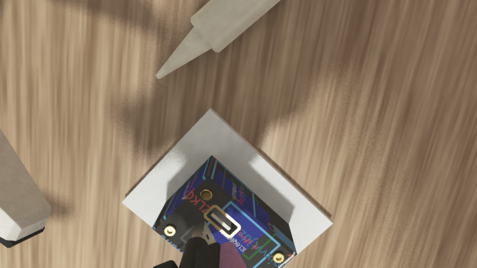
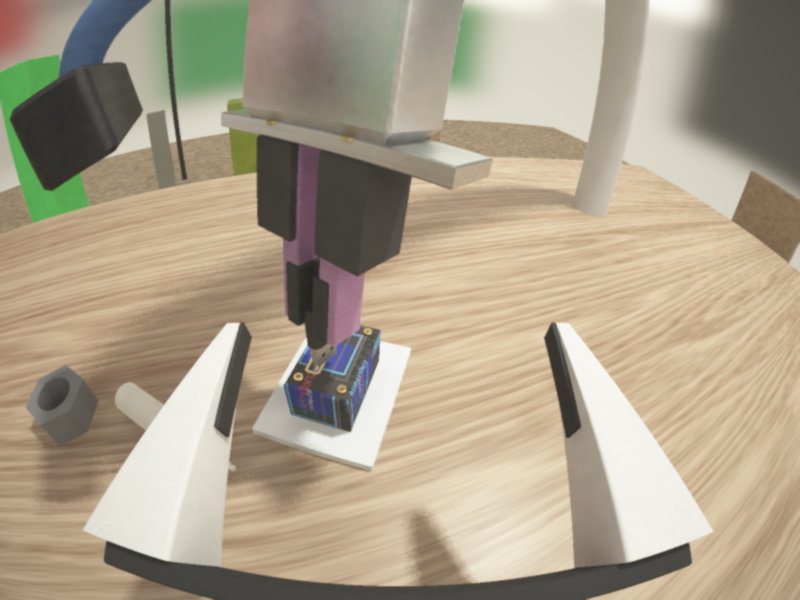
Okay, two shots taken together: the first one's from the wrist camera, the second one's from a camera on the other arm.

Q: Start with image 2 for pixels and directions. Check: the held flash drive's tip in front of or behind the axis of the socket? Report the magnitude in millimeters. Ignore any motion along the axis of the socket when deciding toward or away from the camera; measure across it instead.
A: 4.4 mm in front
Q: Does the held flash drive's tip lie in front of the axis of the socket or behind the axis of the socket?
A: in front
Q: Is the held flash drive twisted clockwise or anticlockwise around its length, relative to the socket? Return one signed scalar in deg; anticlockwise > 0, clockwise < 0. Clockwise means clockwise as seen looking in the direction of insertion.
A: -21.7
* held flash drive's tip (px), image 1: [207, 236]
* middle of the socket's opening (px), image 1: [222, 221]
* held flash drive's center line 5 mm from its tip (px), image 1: [205, 244]
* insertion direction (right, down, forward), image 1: [0.01, -0.24, 0.97]
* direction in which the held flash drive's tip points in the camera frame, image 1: [0.01, -0.24, 0.97]
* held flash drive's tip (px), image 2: [324, 357]
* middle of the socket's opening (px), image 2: [317, 361]
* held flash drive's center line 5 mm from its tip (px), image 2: [324, 350]
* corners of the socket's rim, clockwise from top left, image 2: [317, 351], [327, 353], [317, 372], [307, 369]
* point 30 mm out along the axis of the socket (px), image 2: [311, 313]
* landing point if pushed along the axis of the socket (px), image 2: [325, 367]
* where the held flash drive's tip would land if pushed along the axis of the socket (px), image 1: [208, 226]
